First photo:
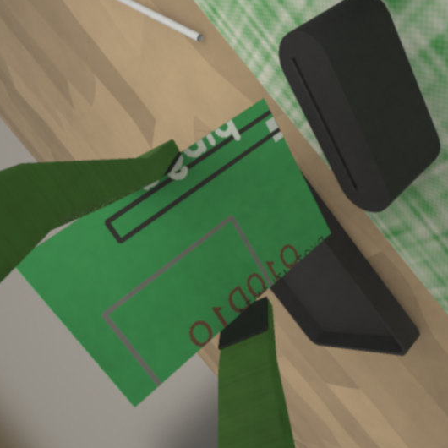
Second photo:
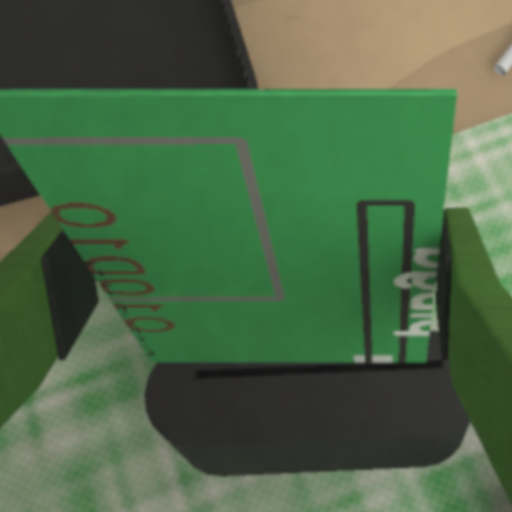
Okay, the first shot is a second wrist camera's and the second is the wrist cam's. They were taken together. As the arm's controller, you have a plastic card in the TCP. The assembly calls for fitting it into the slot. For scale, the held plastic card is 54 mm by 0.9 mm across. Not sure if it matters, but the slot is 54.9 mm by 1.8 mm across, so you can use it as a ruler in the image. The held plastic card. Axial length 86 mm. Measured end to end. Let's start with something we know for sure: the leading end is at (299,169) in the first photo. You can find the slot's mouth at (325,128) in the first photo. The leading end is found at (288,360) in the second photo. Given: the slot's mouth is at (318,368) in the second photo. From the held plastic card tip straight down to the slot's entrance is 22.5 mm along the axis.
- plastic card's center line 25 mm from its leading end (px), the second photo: (275,309)
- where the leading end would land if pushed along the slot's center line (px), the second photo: (298,390)
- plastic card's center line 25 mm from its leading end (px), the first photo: (245,211)
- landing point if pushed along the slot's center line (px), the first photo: (339,137)
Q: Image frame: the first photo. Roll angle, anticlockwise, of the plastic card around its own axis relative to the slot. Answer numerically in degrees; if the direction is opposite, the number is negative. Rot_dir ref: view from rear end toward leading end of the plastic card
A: -3
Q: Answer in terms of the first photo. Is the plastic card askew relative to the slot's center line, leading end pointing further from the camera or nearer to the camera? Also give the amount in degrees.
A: 3° nearer
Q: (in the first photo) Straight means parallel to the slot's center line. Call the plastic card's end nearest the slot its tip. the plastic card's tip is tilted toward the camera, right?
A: yes
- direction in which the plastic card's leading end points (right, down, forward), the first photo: [0.72, -0.57, 0.39]
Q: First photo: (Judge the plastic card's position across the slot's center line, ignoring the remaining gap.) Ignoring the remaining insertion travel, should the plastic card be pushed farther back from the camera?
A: Yes.
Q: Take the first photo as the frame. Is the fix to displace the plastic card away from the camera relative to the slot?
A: Yes
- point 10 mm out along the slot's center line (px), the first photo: (308,141)
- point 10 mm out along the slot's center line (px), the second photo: (315,354)
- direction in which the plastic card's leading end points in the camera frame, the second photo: [0.00, 0.50, 0.86]
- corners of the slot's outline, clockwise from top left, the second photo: (197,369), (438,359), (439,366), (197,377)
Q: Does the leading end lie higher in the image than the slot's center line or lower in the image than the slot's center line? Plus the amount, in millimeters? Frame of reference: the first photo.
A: 5.8 mm lower
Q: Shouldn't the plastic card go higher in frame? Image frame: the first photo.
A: Yes
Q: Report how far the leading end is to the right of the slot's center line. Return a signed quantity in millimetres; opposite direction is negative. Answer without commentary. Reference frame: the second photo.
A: -5.6
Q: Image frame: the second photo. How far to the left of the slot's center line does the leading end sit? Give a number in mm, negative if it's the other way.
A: 5.6
